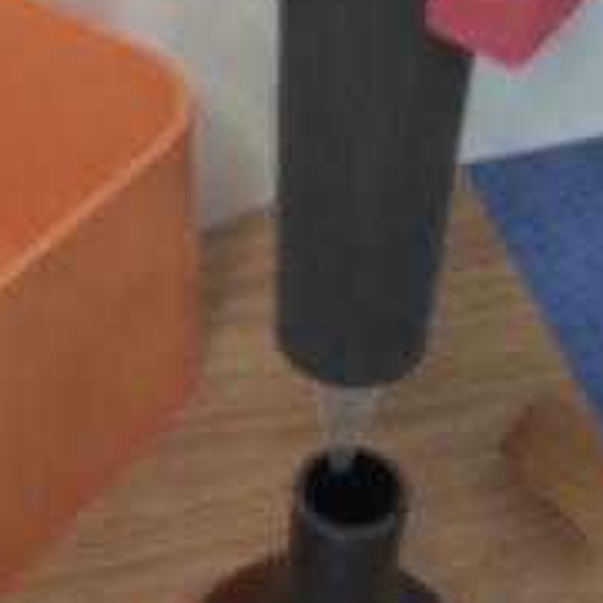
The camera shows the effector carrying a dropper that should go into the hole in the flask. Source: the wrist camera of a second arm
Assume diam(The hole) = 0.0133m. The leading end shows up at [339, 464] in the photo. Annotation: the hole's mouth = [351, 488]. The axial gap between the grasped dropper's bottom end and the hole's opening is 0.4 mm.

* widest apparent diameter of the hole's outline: 98 px
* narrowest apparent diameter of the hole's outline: 76 px
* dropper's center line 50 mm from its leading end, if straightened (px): [377, 146]
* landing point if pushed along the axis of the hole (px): [339, 466]
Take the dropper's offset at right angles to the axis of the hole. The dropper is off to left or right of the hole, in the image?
Left
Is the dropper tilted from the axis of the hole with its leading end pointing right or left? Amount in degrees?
right, 1°
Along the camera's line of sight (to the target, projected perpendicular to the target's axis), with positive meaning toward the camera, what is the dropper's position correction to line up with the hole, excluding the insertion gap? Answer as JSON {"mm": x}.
{"mm": 3.5}
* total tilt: 1°
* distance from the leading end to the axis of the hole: 4.1 mm
